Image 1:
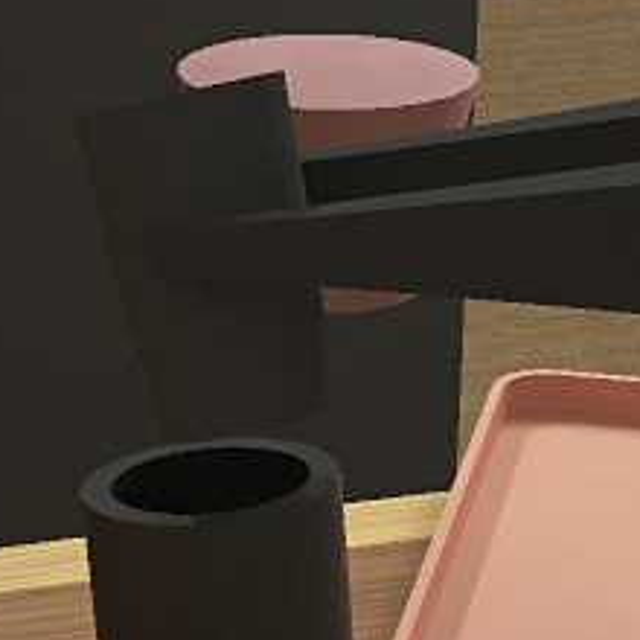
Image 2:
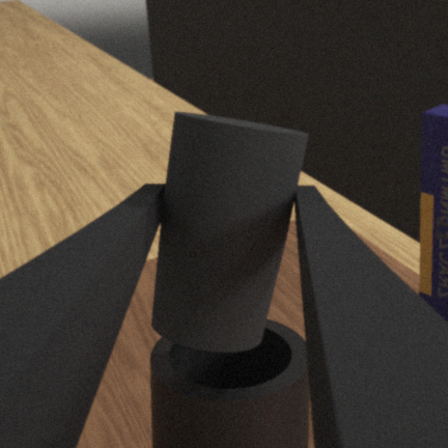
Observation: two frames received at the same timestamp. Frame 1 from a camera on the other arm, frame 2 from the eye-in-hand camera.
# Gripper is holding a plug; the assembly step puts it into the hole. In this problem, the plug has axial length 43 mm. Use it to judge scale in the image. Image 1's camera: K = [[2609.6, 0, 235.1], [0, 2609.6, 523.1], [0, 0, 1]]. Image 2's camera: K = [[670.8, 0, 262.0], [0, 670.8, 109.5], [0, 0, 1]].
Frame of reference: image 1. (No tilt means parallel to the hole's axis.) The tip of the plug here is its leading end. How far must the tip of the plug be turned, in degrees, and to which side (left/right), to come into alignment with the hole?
7 degrees, left
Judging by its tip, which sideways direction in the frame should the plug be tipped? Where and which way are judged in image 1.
Left
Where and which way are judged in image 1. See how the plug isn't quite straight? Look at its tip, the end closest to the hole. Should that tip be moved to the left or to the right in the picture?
Left
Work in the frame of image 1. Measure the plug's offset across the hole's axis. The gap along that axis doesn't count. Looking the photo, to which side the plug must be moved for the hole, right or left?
Left
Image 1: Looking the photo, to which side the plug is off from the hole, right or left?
Right
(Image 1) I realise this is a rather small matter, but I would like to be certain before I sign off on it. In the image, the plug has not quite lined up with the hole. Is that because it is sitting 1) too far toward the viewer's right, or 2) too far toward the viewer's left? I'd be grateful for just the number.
1
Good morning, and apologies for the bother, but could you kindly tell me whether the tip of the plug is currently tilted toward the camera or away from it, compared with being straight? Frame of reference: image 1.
Toward
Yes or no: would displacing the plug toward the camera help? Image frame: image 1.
No
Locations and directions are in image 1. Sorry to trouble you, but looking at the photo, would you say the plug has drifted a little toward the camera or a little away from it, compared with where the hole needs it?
toward
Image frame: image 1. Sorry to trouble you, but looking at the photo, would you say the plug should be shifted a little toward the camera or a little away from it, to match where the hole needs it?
away
